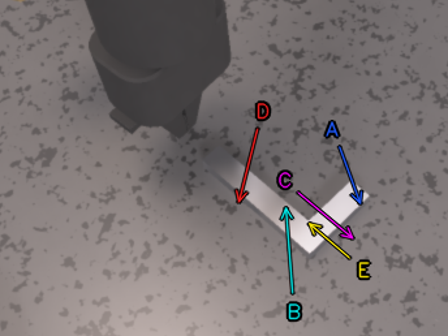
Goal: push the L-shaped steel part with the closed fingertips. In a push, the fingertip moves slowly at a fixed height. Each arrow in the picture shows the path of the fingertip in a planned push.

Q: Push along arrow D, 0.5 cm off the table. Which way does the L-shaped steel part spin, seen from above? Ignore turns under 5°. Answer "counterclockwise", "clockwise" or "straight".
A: counterclockwise
